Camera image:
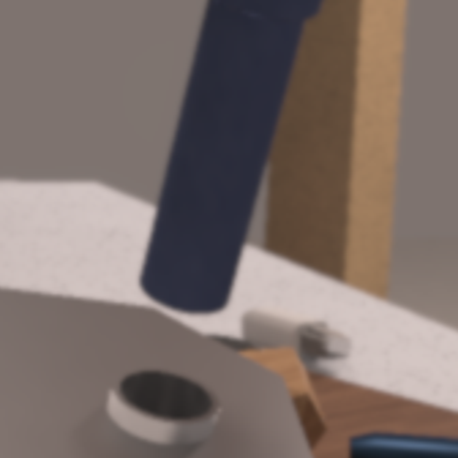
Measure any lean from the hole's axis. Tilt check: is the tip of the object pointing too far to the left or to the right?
left
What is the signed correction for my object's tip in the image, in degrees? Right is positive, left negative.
2°
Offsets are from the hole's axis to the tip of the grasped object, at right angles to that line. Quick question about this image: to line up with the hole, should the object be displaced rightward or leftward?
It should be displaced rightward.
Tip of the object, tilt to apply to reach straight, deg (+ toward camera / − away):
5°
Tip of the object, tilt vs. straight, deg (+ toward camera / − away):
-5°
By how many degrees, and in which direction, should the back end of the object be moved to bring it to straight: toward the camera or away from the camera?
5°, away from the camera
